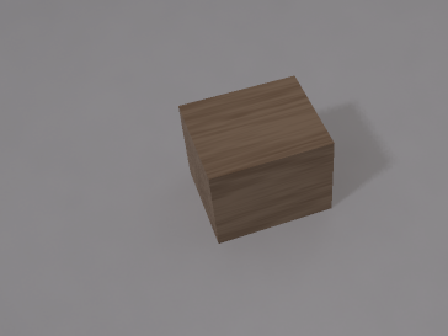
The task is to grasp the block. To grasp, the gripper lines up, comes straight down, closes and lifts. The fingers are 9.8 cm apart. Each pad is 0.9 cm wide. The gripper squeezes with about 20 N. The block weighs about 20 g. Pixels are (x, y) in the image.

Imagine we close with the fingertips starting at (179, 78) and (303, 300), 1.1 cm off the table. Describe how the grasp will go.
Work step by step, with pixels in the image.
Way in: clear.
The fingers overlap it by 1.8 cm from their tips.
Width at the pads: 3.0 cm
Once gripped, the pads press on it head-on.
Weight: about 20 g
Center of mass: (257, 158), 0.8 cm horizontally from the middle of where it's gripped
The pads can hold that.
Answer: It's held firmly, and lifts cleanly.
